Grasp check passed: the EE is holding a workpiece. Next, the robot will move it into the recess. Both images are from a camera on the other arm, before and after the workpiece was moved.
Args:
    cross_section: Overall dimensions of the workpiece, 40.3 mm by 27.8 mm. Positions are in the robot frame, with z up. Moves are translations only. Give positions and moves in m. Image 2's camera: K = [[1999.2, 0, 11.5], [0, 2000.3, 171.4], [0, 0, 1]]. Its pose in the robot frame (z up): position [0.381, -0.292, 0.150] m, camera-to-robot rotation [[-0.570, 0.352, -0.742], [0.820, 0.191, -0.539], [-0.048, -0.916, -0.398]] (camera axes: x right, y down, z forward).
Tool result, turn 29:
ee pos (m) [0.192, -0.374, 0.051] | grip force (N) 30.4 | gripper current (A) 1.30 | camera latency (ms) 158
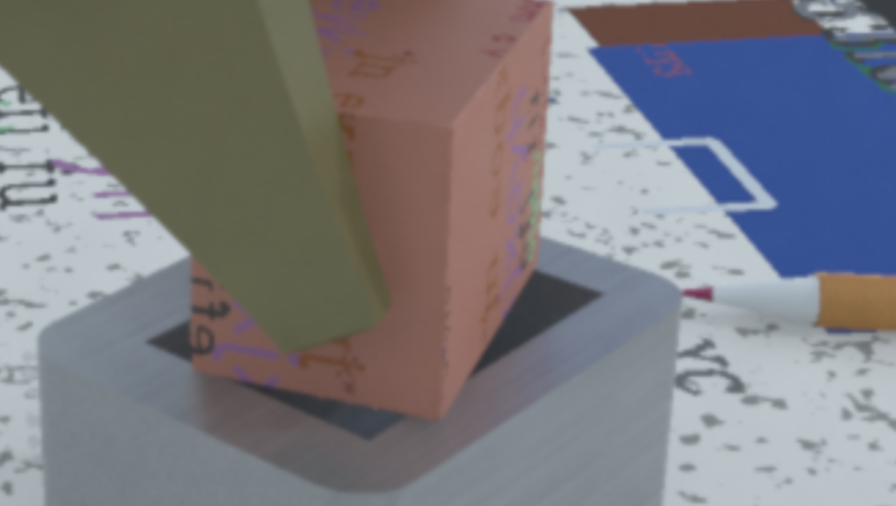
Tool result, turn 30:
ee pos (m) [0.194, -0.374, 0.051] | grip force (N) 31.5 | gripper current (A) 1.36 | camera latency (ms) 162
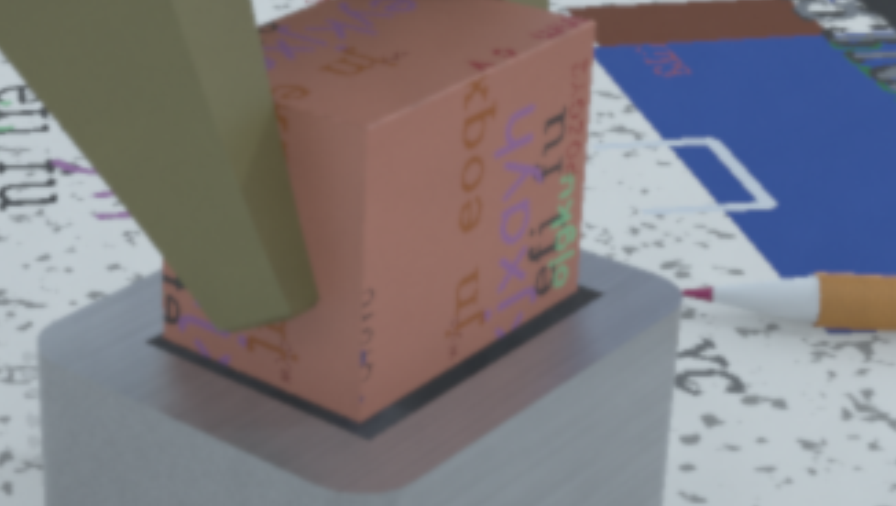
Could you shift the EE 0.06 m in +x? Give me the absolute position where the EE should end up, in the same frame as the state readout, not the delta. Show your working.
Now at [0.194, -0.374, 0.051]
Move by [0.060, 0.000, 0.000]
x: 0.194 + 0.060 = 0.254
y: -0.374 + 0.000 = -0.374
z: 0.051 + 0.000 = 0.051
Answer: [0.254, -0.374, 0.051]

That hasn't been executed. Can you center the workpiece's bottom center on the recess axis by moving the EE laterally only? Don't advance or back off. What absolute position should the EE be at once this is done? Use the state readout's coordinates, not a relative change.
[0.194, -0.373, 0.051]
